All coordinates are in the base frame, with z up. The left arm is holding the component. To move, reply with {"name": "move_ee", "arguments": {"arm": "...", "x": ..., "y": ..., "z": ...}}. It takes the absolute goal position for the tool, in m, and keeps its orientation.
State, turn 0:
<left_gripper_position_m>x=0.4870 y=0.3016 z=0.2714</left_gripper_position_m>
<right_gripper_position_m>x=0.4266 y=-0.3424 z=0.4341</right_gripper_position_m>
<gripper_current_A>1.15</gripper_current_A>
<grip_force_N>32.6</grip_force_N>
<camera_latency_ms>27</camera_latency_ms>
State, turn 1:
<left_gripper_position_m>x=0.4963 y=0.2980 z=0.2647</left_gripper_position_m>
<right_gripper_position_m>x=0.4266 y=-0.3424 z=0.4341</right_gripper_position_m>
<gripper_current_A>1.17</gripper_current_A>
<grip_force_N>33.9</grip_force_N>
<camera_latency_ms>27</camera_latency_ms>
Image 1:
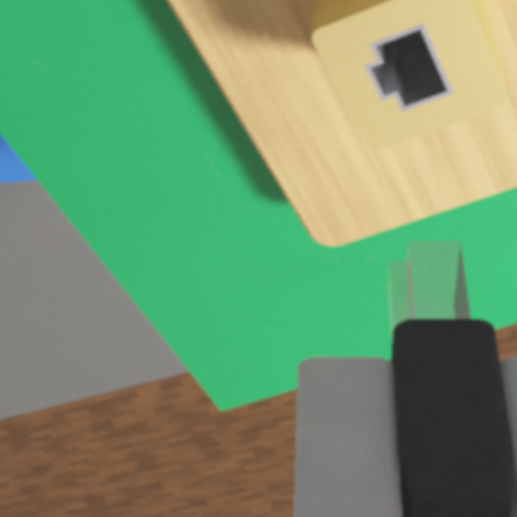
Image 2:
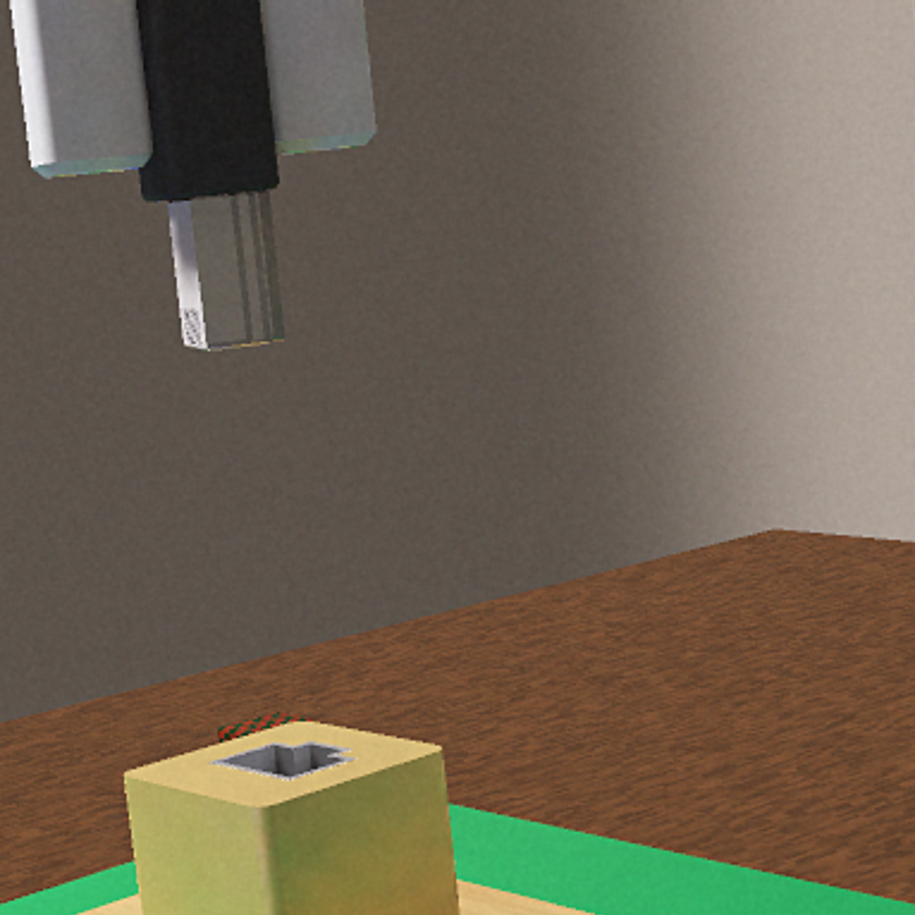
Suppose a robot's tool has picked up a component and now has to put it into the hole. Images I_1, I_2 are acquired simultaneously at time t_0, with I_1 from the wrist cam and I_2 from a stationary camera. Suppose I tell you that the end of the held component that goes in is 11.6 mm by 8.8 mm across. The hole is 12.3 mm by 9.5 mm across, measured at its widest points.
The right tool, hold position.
{"name": "move_ee", "arguments": {"arm": "right", "x": 0.4266, "y": -0.3424, "z": 0.4341}}
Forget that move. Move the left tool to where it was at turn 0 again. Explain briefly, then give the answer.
Now at x=0.4963 y=0.2980 z=0.2647
Move by x=-0.0093 y=0.0036 z=0.0067
x: 0.4963 - 0.0093 = 0.4870
y: 0.2980 + 0.0036 = 0.3016
z: 0.2647 + 0.0067 = 0.2714
=> {"name": "move_ee", "arguments": {"arm": "left", "x": 0.4870, "y": 0.3016, "z": 0.2714}}
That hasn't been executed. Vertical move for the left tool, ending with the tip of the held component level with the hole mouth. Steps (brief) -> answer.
Now at x=0.4963 y=0.2980 z=0.2647
Move by x=0.0000 y=0.0000 z=-0.0429
x: 0.4963 + 0.0000 = 0.4963
y: 0.2980 + 0.0000 = 0.2980
z: 0.2647 - 0.0429 = 0.2218
=> {"name": "move_ee", "arguments": {"arm": "left", "x": 0.4963, "y": 0.2980, "z": 0.2218}}
